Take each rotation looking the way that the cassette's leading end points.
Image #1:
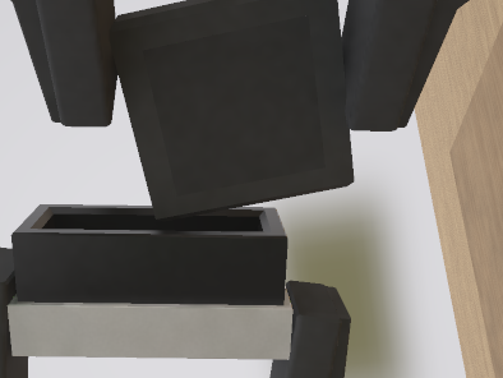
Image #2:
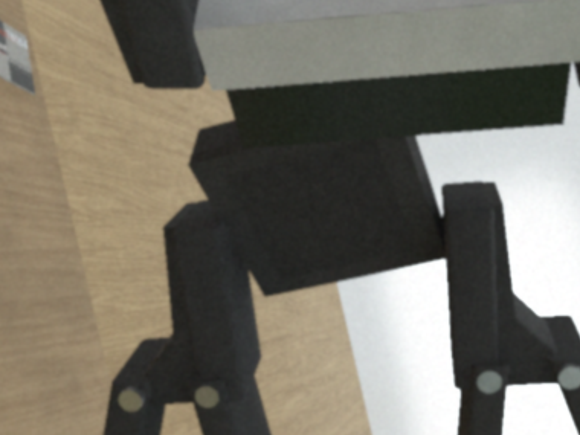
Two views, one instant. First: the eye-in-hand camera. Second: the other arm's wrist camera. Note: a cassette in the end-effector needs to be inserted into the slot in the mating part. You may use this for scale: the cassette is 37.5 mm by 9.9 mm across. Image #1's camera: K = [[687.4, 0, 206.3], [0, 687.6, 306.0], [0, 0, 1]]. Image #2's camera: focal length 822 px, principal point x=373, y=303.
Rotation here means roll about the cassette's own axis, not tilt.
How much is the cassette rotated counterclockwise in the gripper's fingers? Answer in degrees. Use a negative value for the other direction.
1.0

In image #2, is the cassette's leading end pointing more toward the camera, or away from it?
toward
